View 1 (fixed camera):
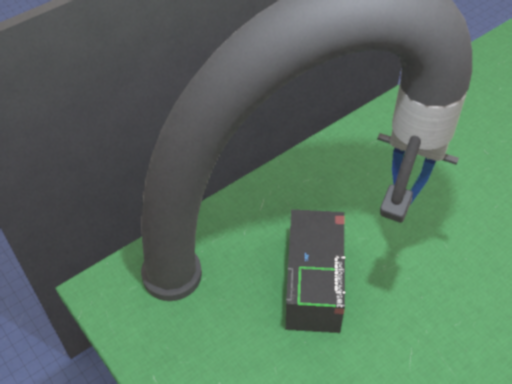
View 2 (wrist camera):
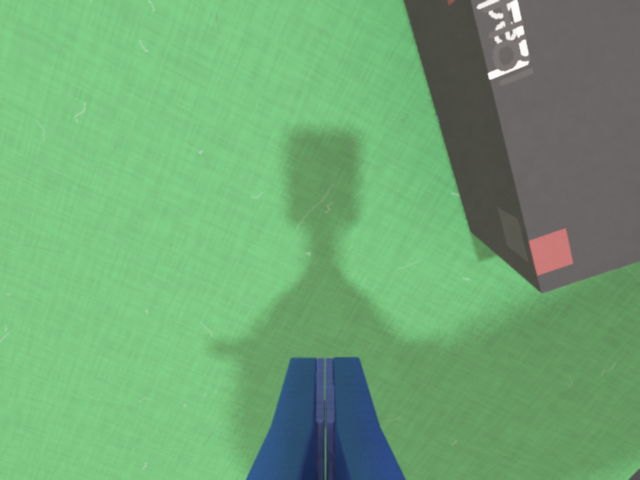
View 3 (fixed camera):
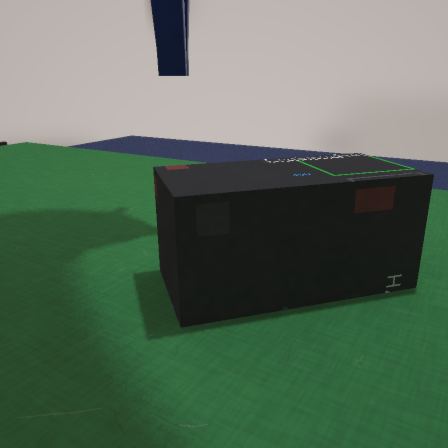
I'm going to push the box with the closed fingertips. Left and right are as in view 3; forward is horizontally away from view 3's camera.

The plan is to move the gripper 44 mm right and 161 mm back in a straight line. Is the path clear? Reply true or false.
true
